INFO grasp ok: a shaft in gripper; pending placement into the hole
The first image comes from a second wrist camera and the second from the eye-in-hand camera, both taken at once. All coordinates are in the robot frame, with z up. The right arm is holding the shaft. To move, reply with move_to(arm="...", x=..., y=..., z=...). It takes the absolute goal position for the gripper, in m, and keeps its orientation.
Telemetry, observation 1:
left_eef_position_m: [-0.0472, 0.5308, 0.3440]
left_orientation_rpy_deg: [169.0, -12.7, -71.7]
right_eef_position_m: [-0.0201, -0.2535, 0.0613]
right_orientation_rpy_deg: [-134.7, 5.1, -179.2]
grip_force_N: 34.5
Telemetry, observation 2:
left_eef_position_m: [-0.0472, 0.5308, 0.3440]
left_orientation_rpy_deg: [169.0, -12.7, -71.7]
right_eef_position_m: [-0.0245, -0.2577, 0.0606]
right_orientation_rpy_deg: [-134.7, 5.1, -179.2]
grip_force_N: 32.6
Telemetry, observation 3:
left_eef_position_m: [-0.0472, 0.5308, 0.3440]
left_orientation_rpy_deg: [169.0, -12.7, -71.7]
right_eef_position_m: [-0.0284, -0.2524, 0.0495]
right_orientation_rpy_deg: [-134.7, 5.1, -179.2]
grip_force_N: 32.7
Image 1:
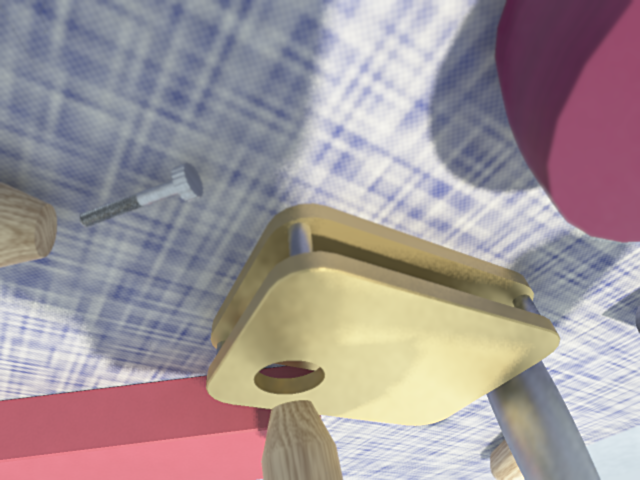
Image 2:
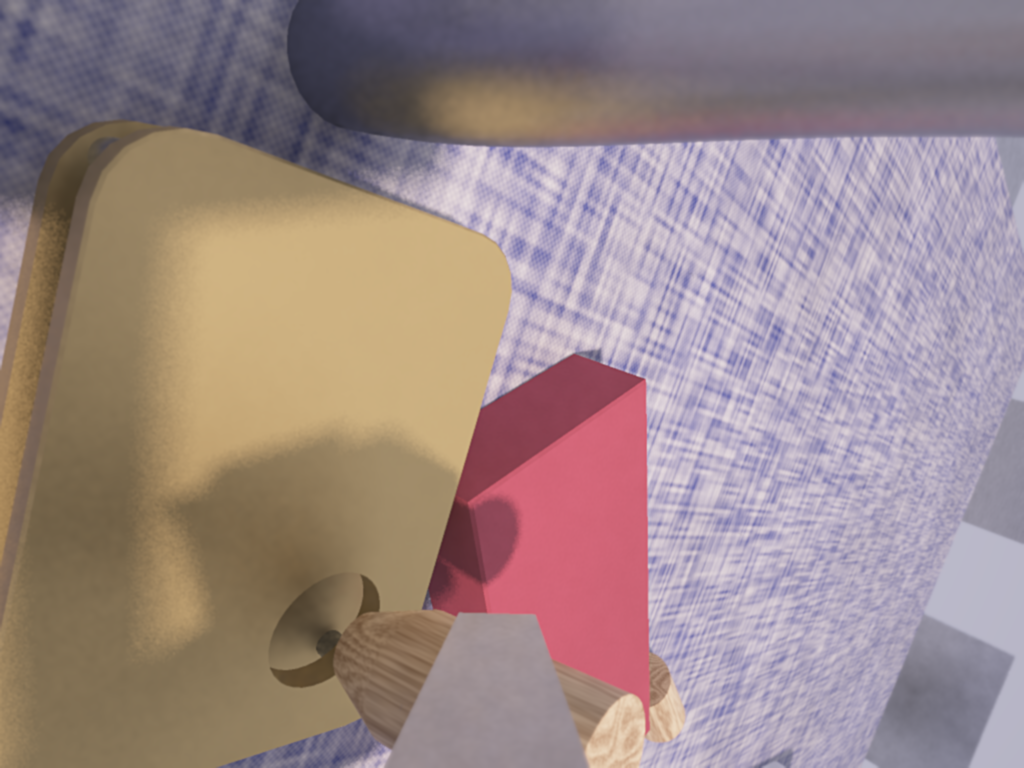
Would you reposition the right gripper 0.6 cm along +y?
move_to(arm="right", x=-0.0284, y=-0.2464, z=0.0495)
